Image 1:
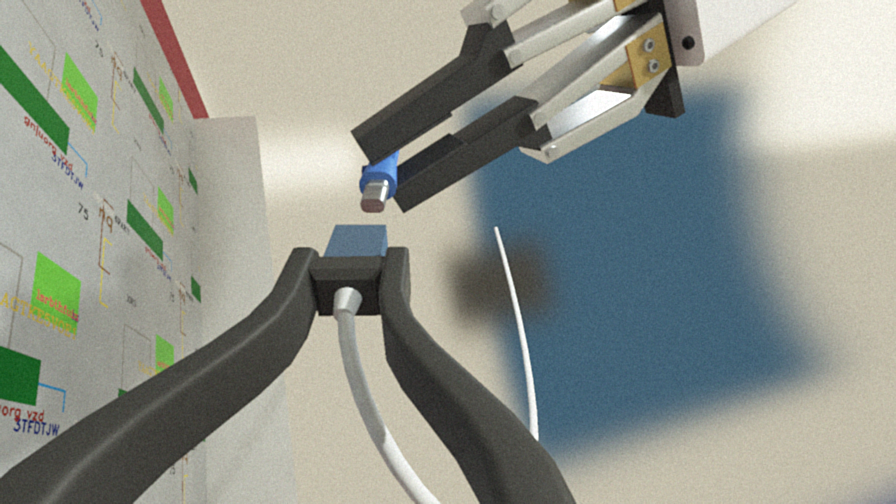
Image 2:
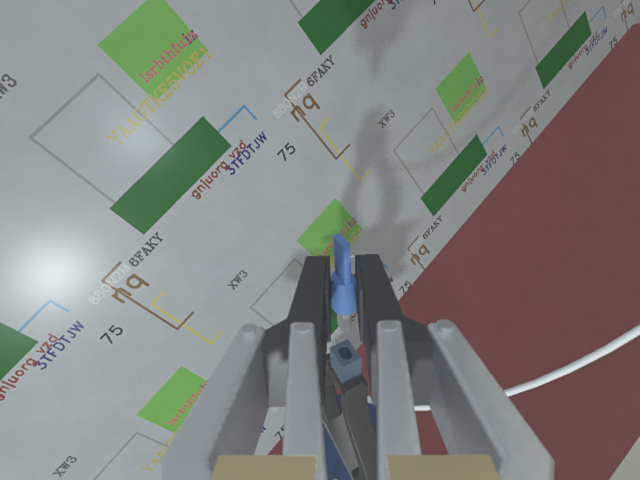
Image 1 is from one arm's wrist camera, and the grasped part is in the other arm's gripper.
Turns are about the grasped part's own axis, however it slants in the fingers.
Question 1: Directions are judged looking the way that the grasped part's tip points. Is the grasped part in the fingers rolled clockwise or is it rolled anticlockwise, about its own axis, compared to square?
Anticlockwise
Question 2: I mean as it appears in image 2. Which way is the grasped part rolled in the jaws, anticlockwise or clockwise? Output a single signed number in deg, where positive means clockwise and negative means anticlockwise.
-27.7
